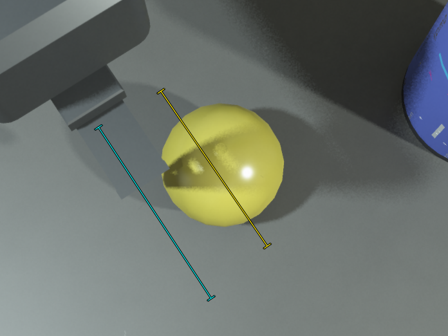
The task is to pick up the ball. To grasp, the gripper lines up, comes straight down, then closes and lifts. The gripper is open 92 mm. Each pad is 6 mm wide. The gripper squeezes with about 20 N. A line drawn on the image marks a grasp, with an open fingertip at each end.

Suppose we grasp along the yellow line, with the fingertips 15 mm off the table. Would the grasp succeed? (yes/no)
yes
